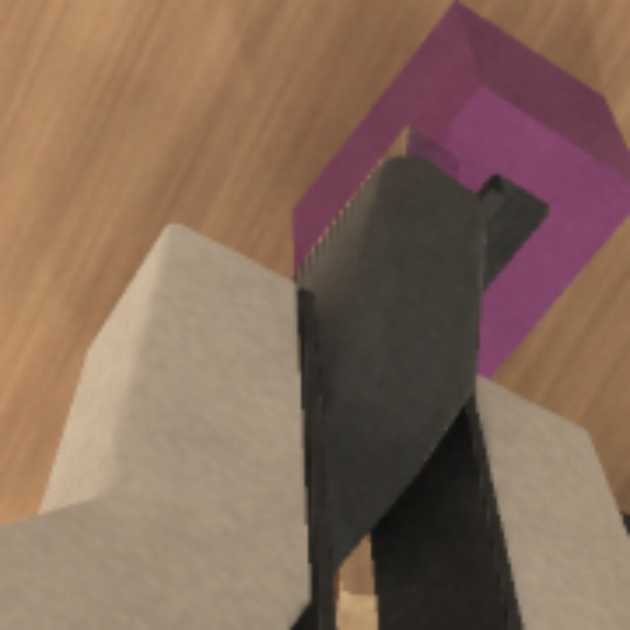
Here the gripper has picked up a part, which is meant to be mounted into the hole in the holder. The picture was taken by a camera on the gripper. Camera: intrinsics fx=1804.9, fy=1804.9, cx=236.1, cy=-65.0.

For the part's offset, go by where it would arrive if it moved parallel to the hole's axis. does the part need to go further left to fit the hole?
no
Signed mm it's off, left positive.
5 mm
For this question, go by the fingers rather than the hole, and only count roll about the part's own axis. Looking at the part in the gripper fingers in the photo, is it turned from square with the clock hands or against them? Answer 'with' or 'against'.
with
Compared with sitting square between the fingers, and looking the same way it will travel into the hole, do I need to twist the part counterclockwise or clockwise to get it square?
counterclockwise
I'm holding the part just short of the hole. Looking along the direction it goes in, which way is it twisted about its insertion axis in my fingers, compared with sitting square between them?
Clockwise
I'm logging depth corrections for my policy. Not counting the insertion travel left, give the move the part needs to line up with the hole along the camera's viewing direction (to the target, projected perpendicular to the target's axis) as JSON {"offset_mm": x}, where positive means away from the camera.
{"offset_mm": 5}
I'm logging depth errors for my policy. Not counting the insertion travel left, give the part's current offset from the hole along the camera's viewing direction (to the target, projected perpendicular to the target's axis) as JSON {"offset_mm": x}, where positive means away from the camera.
{"offset_mm": -5}
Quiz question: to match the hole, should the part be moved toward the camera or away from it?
Away from it
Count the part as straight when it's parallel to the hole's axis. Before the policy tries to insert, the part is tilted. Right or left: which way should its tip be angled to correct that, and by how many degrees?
Left, 7 degrees
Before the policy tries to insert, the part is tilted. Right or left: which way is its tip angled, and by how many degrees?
Right, 7 degrees
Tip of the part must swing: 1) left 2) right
1
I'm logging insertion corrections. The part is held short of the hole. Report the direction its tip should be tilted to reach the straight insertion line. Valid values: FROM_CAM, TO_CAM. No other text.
TO_CAM
